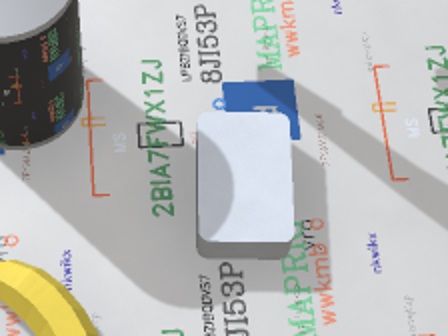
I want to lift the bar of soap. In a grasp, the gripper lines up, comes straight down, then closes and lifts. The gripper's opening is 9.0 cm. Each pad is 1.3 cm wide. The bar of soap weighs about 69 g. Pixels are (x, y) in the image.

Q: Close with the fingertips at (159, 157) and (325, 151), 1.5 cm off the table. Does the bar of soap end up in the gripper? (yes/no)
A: yes
